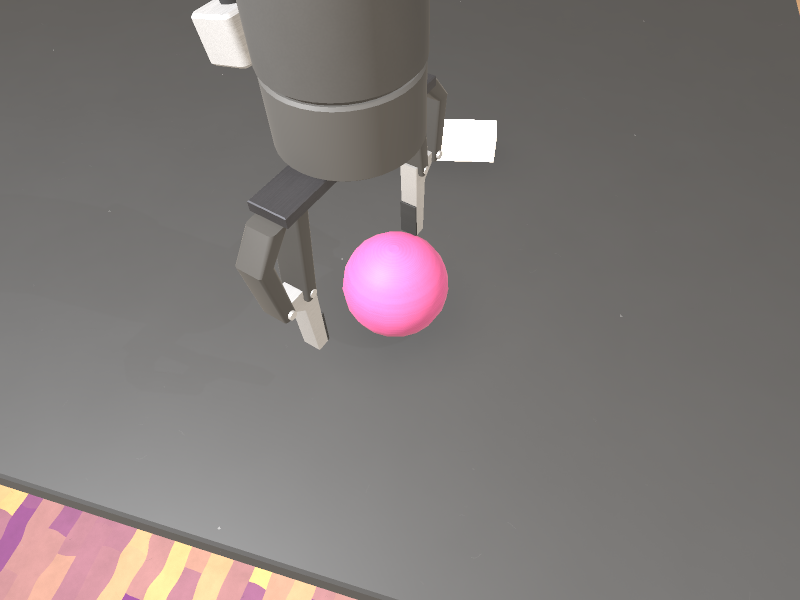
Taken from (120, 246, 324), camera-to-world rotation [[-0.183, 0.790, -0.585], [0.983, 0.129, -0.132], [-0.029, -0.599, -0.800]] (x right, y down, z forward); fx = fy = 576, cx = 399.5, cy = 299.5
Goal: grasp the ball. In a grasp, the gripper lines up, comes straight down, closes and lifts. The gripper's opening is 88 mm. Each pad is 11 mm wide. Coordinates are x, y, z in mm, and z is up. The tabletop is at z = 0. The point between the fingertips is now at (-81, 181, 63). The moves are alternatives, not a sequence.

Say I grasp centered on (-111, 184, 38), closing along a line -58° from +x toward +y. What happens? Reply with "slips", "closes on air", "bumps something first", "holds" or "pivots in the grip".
holds

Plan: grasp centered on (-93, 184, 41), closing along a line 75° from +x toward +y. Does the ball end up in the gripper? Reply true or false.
true

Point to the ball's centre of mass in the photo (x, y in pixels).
(395, 284)
